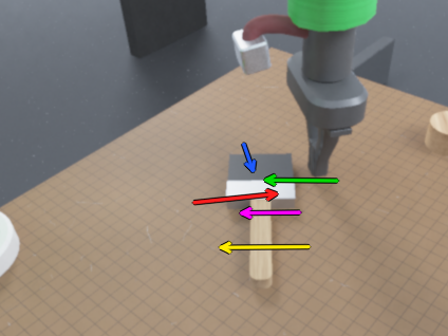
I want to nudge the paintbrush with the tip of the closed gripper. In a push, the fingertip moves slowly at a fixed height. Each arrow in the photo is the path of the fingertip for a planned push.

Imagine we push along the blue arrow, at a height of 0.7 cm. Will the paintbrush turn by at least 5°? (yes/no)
no
